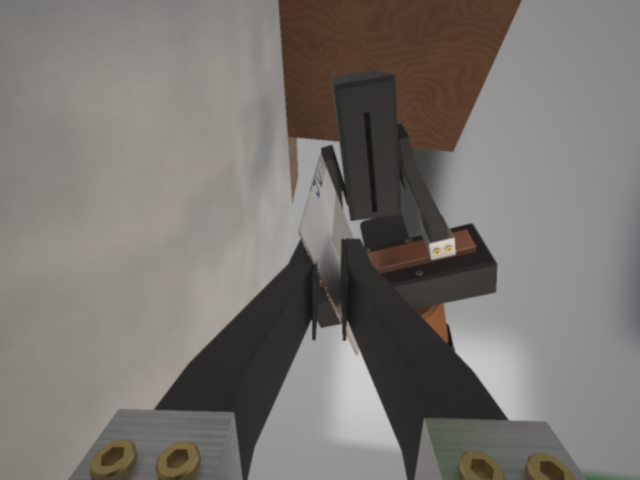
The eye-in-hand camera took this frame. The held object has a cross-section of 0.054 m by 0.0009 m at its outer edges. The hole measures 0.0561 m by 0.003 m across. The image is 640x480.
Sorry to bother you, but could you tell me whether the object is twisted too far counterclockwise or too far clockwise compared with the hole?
Counterclockwise
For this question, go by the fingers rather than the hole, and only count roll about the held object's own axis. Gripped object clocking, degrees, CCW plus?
+21.2°
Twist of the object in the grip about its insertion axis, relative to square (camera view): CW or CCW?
CCW
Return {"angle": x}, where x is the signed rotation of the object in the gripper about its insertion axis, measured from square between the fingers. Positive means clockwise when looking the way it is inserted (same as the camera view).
{"angle": -21.2}
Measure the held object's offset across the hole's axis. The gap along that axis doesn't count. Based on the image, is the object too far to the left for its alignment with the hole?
Yes
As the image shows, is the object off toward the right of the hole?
No
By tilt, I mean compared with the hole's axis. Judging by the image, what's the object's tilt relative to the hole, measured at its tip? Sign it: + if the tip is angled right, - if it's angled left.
3.5°
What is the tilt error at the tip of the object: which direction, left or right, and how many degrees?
Right, 3.5°
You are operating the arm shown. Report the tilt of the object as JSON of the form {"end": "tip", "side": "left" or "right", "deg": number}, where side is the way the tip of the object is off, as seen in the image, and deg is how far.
{"end": "tip", "side": "right", "deg": 3.5}
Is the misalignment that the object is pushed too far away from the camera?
Yes
